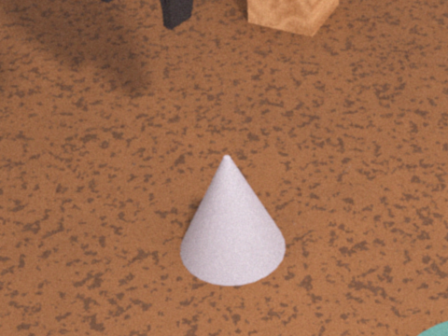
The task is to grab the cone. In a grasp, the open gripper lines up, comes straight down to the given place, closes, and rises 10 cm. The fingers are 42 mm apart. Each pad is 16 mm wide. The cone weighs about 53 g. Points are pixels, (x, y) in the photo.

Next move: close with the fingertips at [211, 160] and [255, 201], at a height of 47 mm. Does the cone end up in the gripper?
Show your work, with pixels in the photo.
Way in: clear.
The fingers overlap it by 17 mm from their tips.
Width at the pads: 16 mm
Once gripped, the pads press on it about 25° from head-on.
Weight: about 53 g
Center of mass: [231, 225], 1 mm horizontally from the middle of where it's gripped
The pads can hold that.
Answer: Yes.
